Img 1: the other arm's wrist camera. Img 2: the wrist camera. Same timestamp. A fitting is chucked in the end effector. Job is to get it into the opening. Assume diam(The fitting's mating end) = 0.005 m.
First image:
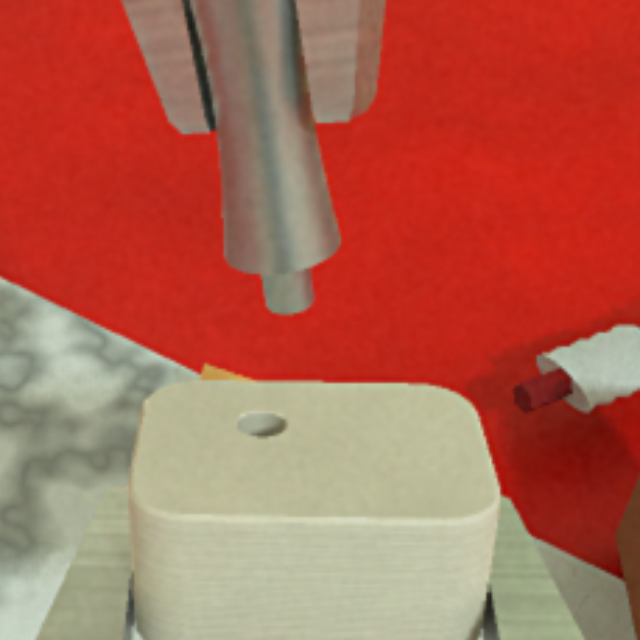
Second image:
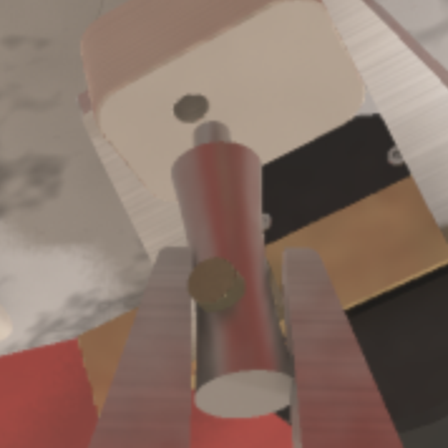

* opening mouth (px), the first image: (262, 423)
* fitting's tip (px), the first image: (290, 302)
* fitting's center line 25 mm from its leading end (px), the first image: (255, 55)
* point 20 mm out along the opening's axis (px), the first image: (265, 239)
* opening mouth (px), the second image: (191, 108)
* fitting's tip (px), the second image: (210, 132)
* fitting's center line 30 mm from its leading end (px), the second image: (238, 334)
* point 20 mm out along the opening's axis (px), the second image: (222, 208)
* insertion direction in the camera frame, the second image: [-0.16, -0.71, 0.69]
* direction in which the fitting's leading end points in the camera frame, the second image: [-0.06, -0.81, 0.59]
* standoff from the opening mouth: 11.4 mm
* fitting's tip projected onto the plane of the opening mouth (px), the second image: (192, 78)
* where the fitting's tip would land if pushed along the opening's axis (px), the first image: (286, 401)
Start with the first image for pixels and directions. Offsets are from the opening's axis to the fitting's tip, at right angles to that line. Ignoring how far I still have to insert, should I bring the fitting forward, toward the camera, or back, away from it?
I should bring it forward.
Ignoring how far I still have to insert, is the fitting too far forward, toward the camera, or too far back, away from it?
It's too far back.
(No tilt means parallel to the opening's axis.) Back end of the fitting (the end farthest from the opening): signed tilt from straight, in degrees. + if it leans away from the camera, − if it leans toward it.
-4°
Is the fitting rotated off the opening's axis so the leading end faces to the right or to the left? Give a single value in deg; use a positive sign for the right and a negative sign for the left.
9
